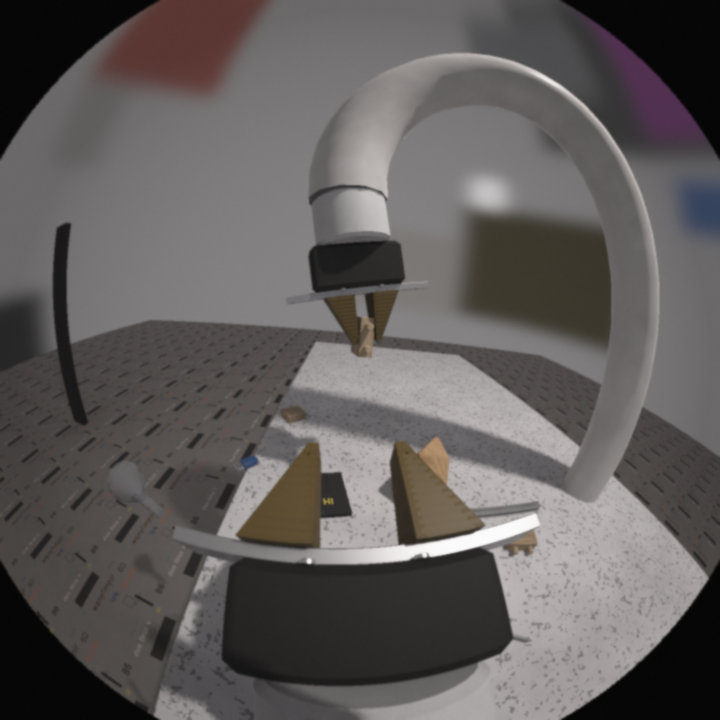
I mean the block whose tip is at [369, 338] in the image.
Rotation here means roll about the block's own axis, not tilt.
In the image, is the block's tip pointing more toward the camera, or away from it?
Toward
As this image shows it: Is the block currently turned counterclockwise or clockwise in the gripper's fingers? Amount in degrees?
Clockwise, 11.9°
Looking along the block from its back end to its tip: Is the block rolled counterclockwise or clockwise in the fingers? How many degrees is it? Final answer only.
Counterclockwise, 11.9°
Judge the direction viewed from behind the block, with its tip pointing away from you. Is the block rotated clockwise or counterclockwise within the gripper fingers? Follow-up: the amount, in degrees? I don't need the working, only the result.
Counterclockwise, 11.9°
